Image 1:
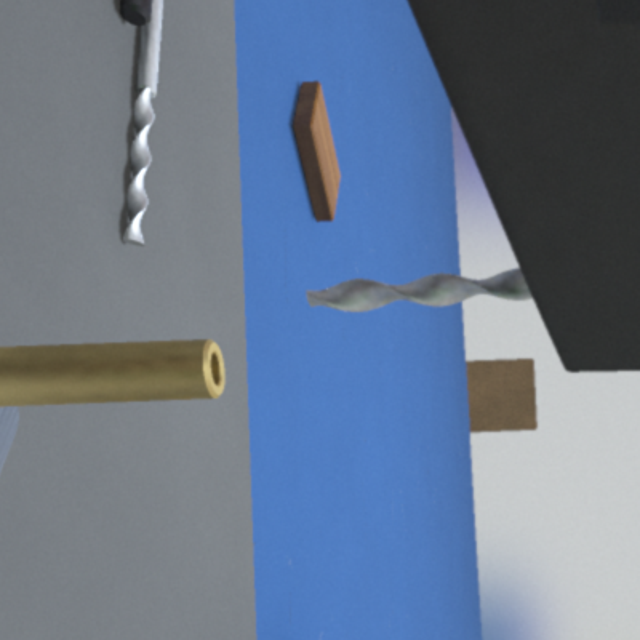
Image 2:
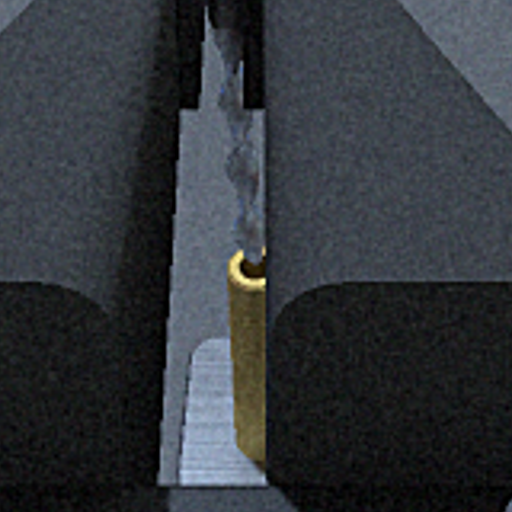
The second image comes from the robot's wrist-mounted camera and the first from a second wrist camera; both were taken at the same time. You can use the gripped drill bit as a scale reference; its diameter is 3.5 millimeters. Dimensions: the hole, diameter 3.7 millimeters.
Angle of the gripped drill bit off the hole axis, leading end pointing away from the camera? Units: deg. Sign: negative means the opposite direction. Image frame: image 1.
-2
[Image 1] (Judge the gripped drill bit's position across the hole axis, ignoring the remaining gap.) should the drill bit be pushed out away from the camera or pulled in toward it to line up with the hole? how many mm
pushed out away from the camera, 6 mm
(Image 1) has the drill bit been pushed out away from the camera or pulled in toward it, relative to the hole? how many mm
pulled in toward the camera, 6 mm
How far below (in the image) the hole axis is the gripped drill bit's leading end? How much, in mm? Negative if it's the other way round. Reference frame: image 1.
-7
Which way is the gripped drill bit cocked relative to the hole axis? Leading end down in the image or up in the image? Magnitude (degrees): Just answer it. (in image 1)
Down, 2°
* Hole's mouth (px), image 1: (216, 368)
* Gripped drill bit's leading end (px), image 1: (309, 298)
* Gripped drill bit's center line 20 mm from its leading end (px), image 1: (497, 285)
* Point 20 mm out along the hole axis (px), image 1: (394, 362)
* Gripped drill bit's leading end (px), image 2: (250, 253)
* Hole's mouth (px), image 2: (255, 265)
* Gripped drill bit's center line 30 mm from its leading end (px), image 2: (227, 21)
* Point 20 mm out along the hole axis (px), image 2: (251, 134)
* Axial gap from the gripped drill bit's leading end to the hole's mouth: 12 mm
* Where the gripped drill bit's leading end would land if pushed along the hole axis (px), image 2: (253, 335)
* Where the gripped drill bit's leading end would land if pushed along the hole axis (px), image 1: (190, 302)
